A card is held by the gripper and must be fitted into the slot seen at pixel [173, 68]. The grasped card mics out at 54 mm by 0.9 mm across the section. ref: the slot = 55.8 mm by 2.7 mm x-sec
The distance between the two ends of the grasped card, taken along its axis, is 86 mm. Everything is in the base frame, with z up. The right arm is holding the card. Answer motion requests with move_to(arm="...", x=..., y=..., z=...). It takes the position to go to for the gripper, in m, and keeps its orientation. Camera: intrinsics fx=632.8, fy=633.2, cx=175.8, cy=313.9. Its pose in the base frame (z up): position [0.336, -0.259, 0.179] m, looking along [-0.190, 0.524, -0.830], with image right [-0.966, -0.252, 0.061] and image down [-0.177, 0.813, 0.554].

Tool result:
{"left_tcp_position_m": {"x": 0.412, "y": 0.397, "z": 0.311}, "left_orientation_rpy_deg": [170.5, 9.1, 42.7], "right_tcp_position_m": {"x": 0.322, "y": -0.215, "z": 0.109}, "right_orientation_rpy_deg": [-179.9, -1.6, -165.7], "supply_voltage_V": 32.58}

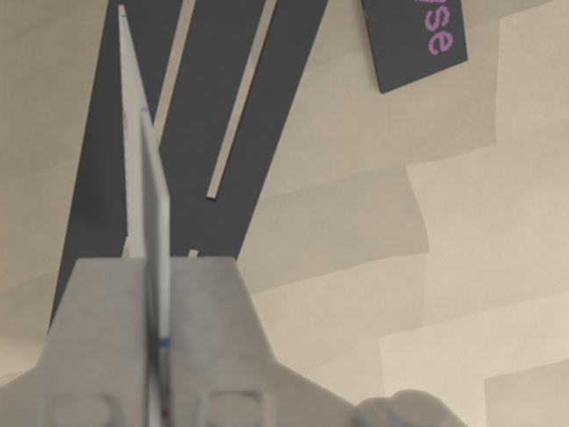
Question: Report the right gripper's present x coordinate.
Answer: 0.322

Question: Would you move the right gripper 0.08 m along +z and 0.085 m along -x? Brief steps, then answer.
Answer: Now at {"x": 0.322, "y": -0.215, "z": 0.109}
Move by {"x": -0.085, "y": 0.000, "z": 0.080}
x: 0.322 - 0.085 = 0.237
y: -0.215 + 0.000 = -0.215
z: 0.109 + 0.080 = 0.189
Answer: move_to(arm="right", x=0.237, y=-0.215, z=0.189)
